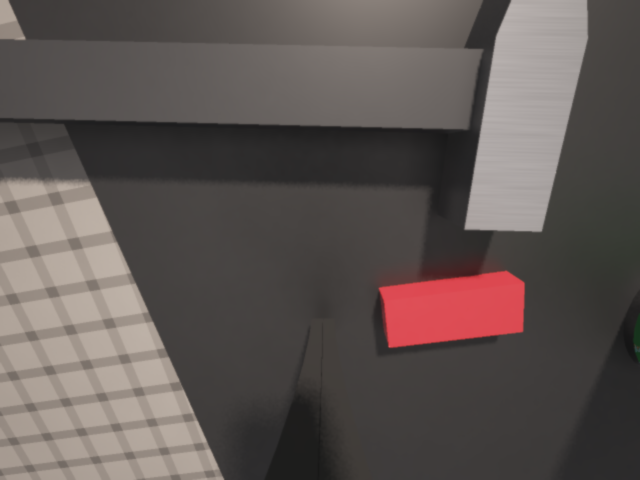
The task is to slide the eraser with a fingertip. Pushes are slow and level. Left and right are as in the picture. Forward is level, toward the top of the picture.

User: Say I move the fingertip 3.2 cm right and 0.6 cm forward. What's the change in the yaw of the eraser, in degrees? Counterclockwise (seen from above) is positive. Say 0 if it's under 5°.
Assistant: 0

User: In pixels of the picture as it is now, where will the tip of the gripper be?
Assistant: (394, 320)

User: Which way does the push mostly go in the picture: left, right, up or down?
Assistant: right

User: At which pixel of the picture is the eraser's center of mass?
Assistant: (448, 309)

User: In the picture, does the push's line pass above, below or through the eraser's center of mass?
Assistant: Through it
